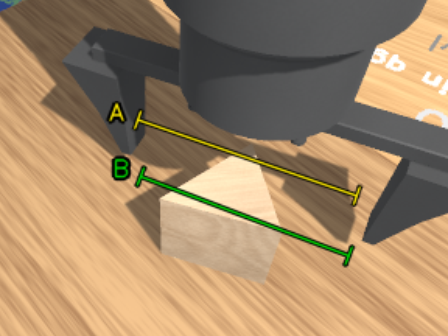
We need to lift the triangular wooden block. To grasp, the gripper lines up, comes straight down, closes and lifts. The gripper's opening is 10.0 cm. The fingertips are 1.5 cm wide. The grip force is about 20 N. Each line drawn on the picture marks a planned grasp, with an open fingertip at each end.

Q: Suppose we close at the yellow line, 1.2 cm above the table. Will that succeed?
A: No.
